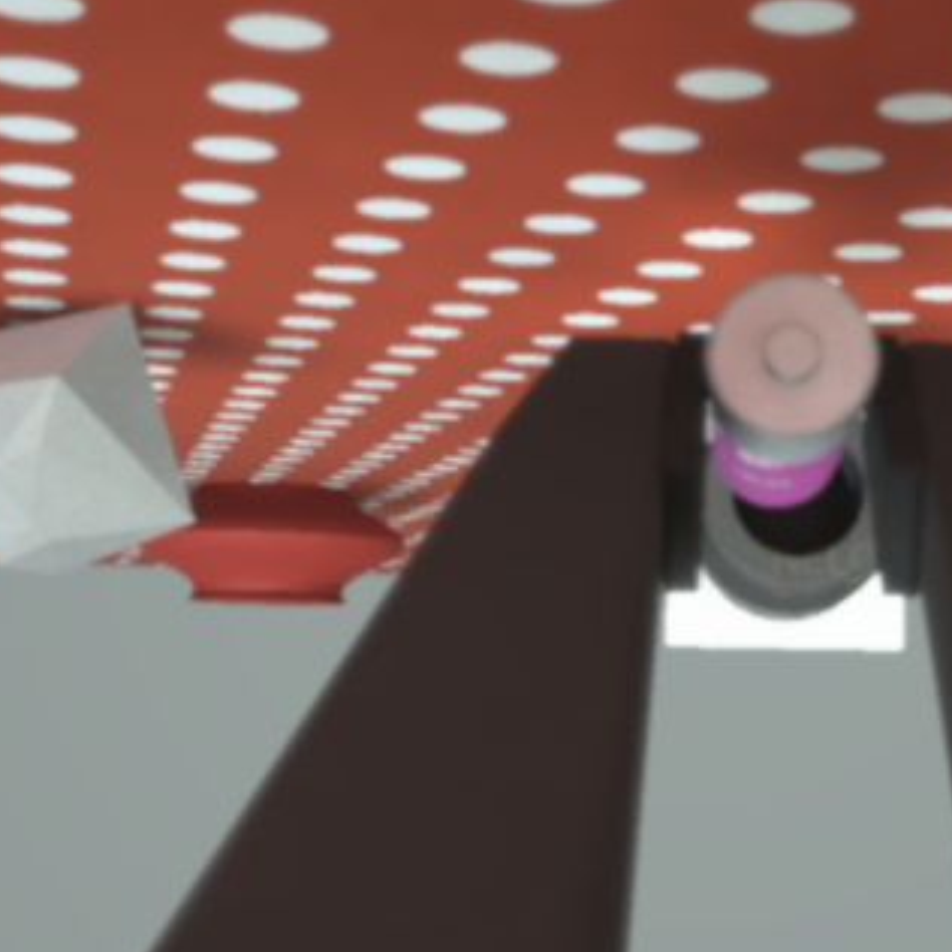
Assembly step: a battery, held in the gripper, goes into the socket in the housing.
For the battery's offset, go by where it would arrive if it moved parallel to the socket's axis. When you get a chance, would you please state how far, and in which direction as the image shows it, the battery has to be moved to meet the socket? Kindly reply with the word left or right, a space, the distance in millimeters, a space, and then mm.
right 3 mm

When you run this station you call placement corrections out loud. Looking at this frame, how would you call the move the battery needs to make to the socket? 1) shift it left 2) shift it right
2

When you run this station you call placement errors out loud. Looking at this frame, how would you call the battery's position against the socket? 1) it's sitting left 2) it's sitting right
1
